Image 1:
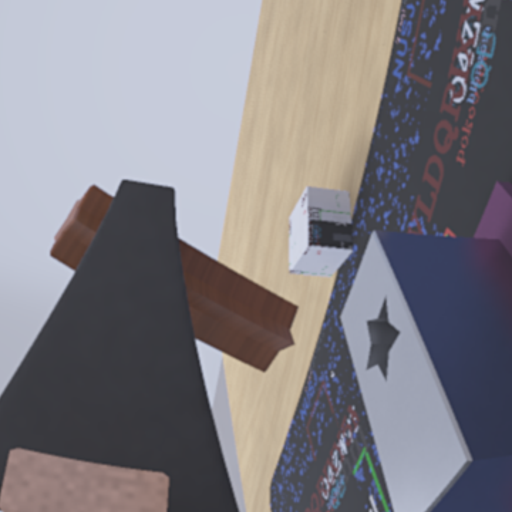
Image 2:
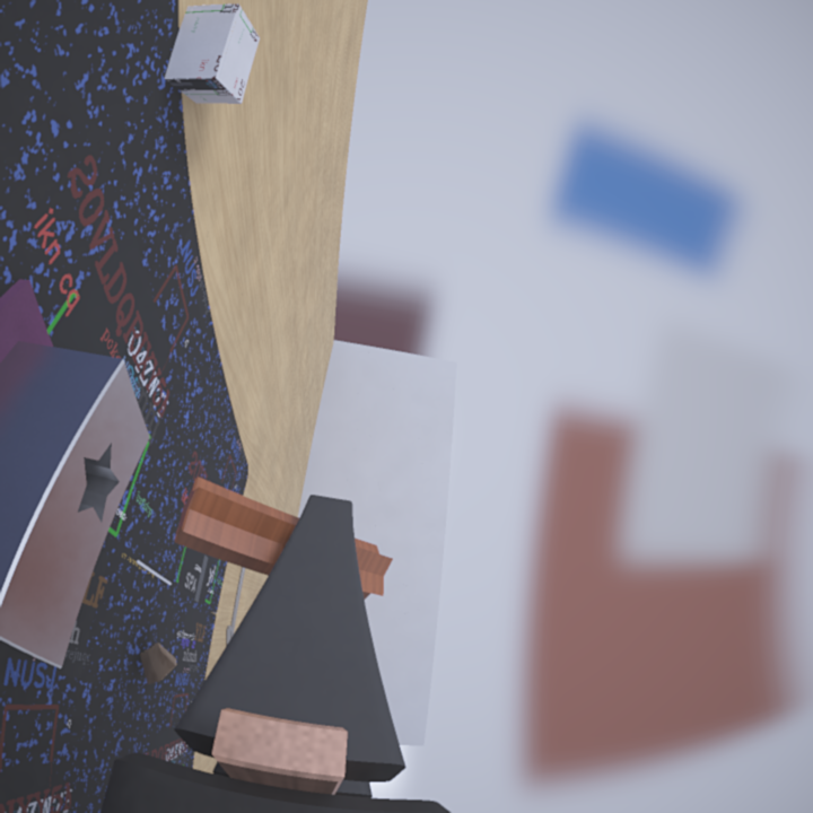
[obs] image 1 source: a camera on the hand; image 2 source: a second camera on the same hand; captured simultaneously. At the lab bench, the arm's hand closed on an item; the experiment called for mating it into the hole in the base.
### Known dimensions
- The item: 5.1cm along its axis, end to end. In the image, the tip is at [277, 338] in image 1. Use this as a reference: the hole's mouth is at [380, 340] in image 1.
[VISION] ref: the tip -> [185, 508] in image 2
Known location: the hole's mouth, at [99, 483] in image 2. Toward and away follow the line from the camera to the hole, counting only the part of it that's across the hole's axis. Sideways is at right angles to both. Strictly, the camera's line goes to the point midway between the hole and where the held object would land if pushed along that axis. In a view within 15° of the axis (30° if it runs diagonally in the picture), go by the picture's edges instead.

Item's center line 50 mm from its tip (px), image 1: [71, 220]
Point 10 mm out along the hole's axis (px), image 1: [338, 338]
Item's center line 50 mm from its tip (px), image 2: [373, 574]
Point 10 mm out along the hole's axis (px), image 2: [134, 493]
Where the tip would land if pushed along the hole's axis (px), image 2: [97, 485]
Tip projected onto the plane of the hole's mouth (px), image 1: [381, 343]
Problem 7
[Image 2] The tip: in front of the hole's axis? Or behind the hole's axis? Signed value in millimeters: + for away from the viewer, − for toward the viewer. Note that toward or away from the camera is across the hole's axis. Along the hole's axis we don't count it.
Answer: -0.6
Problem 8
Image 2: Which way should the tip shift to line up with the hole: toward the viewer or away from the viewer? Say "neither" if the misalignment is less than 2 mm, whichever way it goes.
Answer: neither
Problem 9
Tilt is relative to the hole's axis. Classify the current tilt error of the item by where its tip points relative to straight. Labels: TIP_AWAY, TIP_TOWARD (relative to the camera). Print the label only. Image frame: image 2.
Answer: TIP_TOWARD
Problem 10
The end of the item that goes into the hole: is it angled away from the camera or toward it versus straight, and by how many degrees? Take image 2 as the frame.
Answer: Toward the camera, 25°
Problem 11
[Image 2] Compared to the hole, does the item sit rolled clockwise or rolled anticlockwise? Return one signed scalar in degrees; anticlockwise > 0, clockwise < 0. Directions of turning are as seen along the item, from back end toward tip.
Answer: -14
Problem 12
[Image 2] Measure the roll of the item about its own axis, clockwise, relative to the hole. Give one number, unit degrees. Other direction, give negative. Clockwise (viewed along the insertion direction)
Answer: 14
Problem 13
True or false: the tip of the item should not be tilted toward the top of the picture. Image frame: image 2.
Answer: True
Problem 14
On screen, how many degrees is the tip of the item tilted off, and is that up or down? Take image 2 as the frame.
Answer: 9°, up
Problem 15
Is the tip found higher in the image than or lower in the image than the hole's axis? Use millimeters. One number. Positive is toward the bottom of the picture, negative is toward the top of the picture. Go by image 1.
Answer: 0.8
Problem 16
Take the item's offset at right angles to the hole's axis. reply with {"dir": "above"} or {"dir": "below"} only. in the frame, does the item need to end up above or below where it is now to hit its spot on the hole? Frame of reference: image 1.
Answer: {"dir": "above"}
